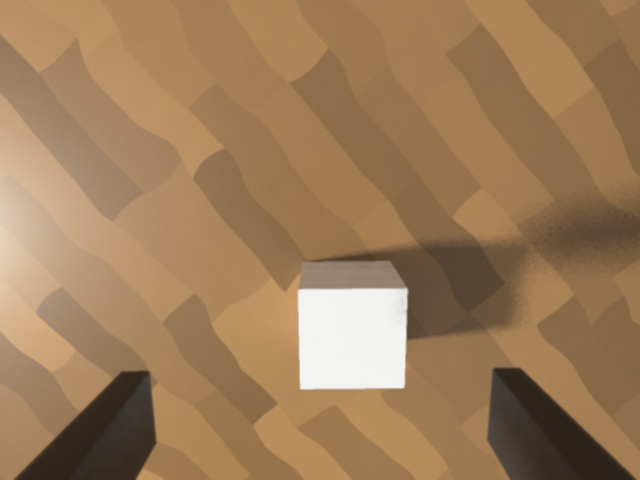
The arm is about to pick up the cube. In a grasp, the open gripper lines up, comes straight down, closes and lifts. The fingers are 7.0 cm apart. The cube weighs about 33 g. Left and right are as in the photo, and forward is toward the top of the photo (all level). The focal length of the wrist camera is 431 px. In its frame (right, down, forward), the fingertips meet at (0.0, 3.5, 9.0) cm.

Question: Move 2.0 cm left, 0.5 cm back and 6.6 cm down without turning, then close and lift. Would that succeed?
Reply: No.

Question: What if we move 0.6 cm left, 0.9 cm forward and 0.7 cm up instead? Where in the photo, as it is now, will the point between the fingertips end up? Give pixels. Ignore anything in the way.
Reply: (289, 384)

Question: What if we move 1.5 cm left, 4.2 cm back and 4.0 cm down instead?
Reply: (274, 451)

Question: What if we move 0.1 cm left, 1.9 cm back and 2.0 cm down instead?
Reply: (315, 429)

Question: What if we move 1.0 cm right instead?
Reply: (369, 406)

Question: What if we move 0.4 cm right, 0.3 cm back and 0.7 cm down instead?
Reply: (339, 400)

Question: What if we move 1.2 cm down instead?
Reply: (321, 378)

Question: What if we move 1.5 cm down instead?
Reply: (321, 371)
